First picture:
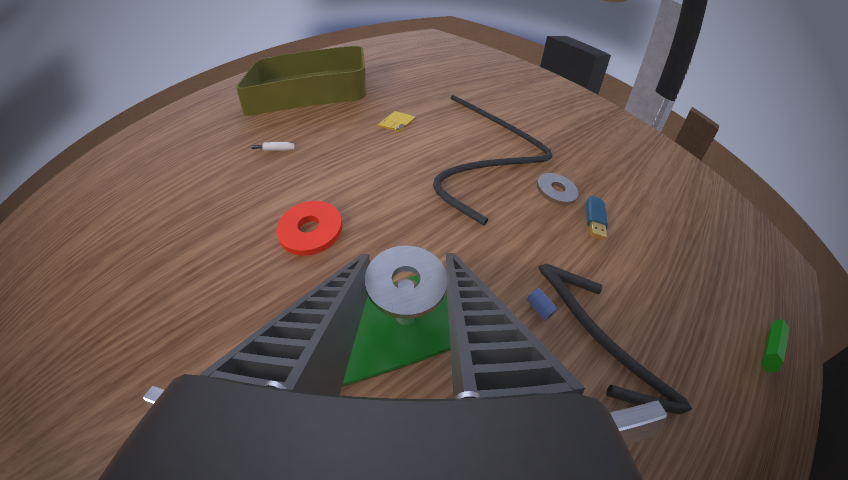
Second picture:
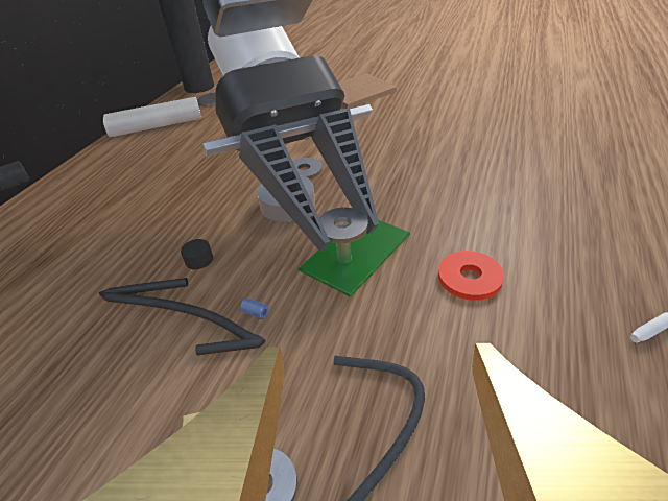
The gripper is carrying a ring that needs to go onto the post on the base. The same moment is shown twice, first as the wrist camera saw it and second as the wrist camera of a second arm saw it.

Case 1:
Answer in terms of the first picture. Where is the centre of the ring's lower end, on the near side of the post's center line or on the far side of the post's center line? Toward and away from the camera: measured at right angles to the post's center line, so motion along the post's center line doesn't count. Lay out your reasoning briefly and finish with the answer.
The first picture: bottom at x=406, y=282, post at x=406, y=286
The second picture: bottom at x=342, y=227, post at x=342, y=228
Let g be the gap along the axis, d the offset away from the first picture's camera, and s the offset to the right in the first picture
s ≈ 0.0 mm
In the first picture it looks 1.4 mm out along the axis: 0.53 g + 0.85 d = 1.4
In the second picture it looks 0.7 mm out along the axis: 0.78 g - 0.54 d - 0.31 s = 0.7
Solving: g = 1.4 mm, d = 0.8 mm
Answer: Far side
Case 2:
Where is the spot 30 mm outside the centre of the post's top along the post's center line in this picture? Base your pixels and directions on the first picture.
x=406, y=241
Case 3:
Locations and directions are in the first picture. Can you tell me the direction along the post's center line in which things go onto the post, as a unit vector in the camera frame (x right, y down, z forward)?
[-0.05, 0.65, 0.76]
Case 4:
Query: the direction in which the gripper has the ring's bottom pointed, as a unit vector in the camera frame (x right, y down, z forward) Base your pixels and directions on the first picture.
[-0.05, 0.65, 0.76]
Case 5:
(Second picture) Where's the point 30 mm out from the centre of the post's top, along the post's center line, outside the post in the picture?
x=339, y=191
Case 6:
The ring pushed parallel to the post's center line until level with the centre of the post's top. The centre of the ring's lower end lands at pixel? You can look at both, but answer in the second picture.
x=342, y=228
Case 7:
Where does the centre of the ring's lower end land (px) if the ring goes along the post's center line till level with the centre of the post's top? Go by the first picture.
x=406, y=284
